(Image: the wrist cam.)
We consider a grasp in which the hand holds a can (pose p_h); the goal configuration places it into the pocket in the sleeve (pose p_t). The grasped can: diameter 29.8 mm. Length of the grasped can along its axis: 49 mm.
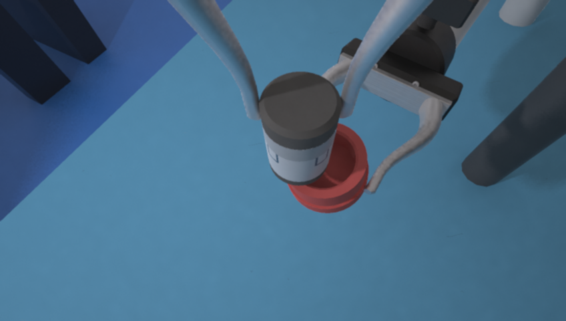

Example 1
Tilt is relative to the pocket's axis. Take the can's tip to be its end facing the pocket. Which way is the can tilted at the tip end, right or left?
Left

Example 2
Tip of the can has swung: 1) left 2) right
1

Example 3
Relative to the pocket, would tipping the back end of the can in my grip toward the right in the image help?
No

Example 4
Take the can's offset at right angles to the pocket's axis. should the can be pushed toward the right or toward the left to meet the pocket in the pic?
toward the right

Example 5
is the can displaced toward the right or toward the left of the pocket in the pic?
toward the left
